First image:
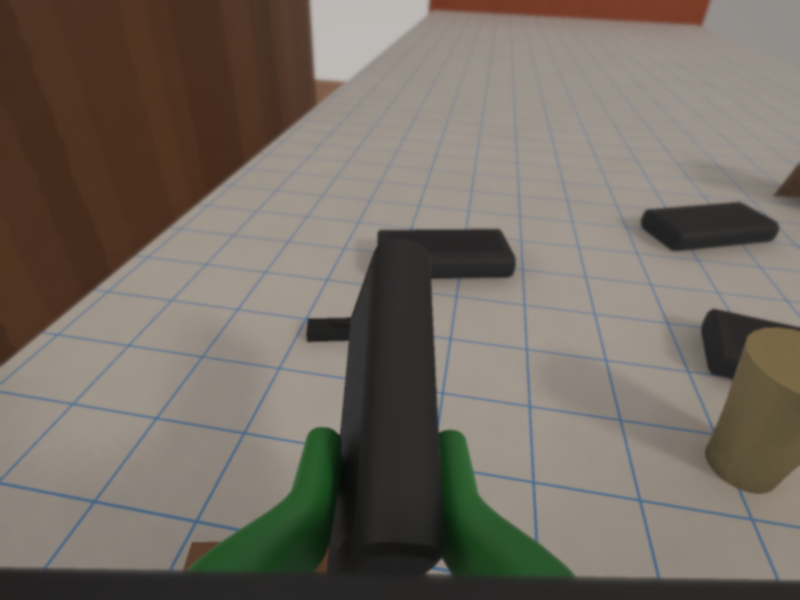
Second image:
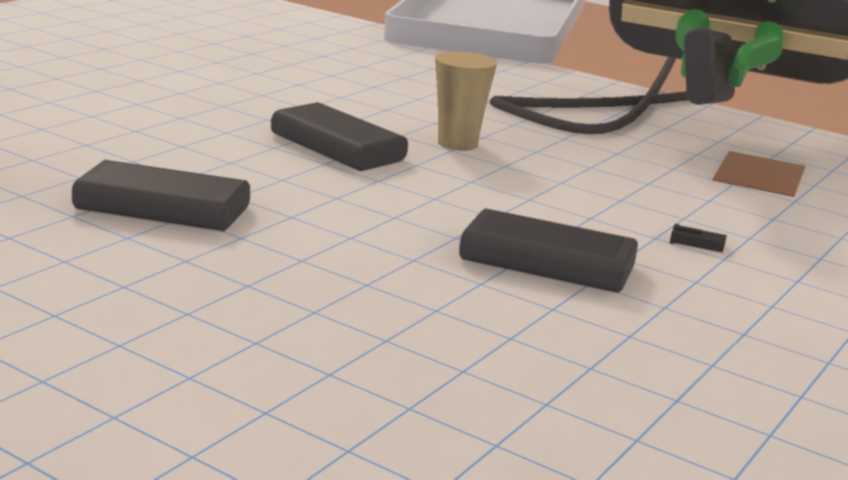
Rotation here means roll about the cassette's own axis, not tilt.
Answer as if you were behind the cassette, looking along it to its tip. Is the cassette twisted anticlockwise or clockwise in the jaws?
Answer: Clockwise
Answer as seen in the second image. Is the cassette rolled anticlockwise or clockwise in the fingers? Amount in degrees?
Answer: Anticlockwise, 15 deg
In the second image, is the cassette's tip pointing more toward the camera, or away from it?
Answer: Toward
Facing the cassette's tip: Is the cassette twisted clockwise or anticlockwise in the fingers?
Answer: Anticlockwise
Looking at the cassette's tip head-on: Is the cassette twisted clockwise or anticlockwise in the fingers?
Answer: Anticlockwise
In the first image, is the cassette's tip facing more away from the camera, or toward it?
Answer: Away
